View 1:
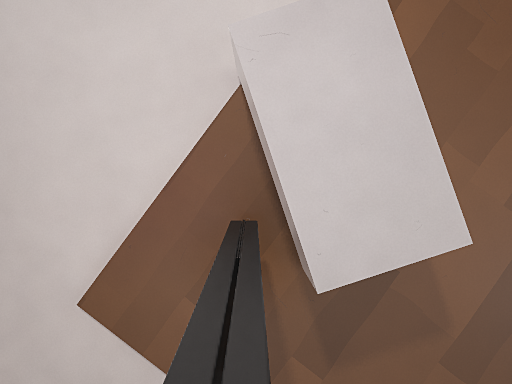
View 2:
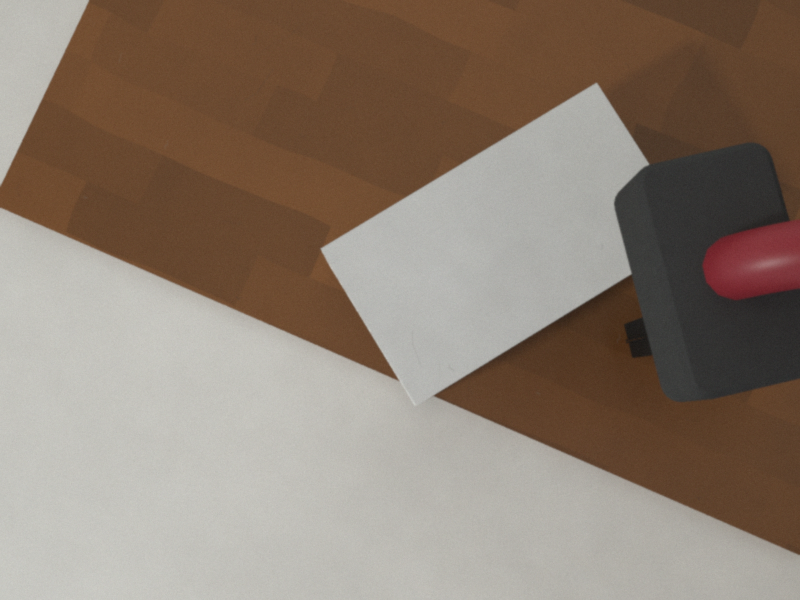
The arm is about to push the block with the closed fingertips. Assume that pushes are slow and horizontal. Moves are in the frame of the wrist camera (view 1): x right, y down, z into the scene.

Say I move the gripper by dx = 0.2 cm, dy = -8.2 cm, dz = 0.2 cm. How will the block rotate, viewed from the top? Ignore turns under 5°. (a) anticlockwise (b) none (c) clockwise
c

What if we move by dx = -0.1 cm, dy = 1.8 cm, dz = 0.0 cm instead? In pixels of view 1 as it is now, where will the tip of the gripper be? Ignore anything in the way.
(242, 273)
